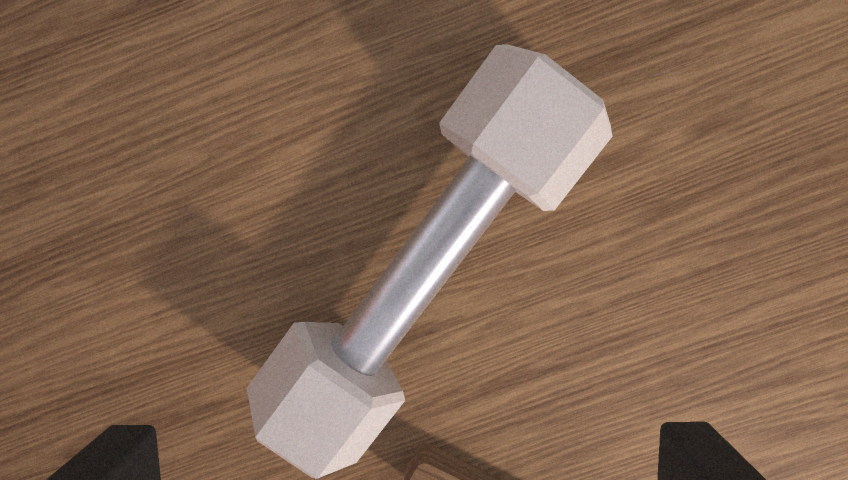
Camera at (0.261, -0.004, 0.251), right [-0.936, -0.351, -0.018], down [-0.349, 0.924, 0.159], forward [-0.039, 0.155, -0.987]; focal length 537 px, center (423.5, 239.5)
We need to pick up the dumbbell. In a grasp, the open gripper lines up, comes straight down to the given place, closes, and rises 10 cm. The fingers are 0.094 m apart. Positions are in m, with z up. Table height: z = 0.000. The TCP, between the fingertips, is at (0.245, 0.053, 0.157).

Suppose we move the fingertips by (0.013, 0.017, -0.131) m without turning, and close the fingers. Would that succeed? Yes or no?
No

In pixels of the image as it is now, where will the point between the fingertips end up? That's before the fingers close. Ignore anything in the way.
(381, 316)

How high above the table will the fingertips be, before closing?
0.027 m
